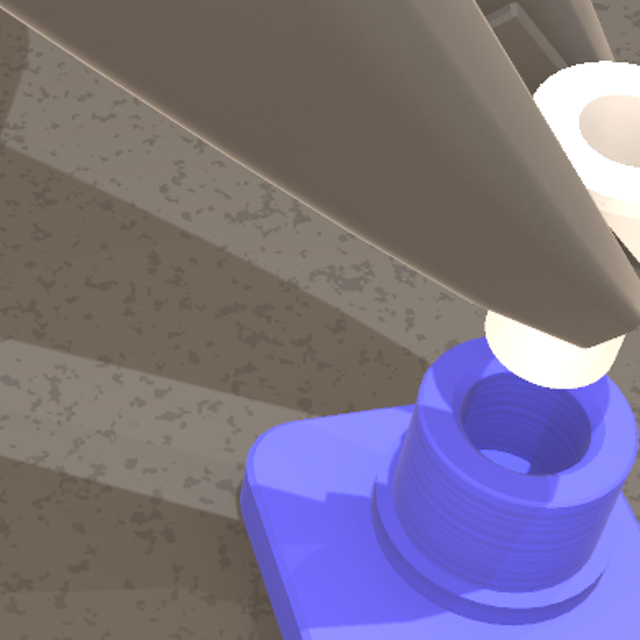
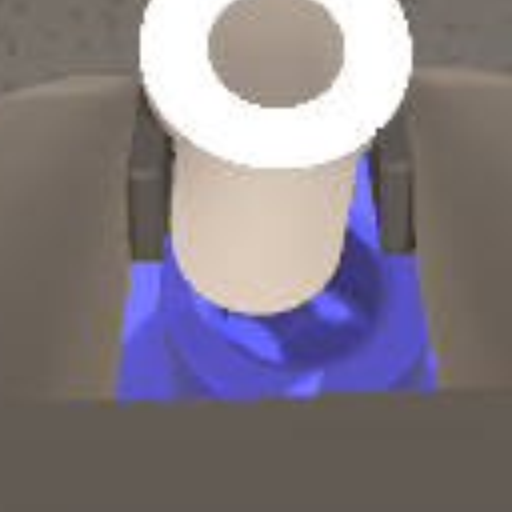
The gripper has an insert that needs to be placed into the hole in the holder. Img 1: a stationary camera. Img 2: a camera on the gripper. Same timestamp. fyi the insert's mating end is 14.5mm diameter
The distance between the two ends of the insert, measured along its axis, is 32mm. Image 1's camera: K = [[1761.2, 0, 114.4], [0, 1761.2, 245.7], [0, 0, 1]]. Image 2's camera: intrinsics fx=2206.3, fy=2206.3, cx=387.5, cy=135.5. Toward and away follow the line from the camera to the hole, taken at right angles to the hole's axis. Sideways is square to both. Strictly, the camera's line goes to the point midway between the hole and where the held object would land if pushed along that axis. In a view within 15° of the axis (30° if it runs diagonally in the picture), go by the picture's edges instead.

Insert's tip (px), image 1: (550, 336)
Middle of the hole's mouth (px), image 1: (528, 415)
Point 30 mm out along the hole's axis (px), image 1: (596, 228)
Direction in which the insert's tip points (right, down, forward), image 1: [-0.06, 0.66, 0.75]
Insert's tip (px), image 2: (257, 235)
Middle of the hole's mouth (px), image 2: (299, 281)
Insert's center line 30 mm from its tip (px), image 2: (275, 60)
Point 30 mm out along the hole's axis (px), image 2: (304, 124)
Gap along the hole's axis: 9.5 mm
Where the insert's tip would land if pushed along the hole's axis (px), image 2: (257, 280)
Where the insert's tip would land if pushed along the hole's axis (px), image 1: (530, 391)

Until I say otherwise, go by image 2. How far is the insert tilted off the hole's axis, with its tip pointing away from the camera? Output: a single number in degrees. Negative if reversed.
0

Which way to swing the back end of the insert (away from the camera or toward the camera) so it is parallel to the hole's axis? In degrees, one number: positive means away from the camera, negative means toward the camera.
0

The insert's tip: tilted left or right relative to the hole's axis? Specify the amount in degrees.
Left, 3 degrees

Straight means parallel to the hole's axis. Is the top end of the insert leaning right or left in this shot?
Right.

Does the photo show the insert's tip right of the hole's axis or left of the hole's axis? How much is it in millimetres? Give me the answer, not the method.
Left, 3.7 mm

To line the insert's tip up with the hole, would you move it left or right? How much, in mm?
Right, 3.7 mm

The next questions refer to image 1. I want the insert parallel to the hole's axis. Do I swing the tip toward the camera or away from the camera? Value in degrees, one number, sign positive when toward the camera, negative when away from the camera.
2
